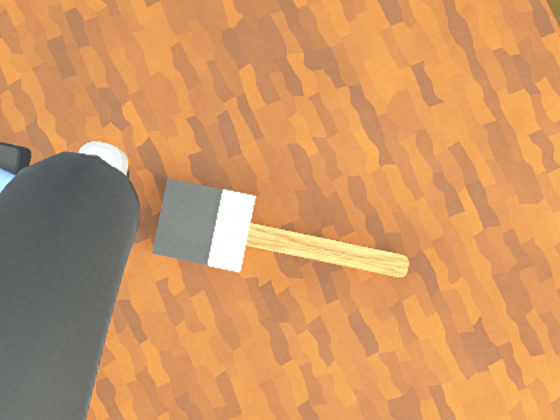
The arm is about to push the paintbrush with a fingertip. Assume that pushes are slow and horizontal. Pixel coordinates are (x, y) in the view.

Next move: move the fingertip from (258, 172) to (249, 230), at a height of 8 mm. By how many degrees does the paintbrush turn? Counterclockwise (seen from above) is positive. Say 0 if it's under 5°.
0
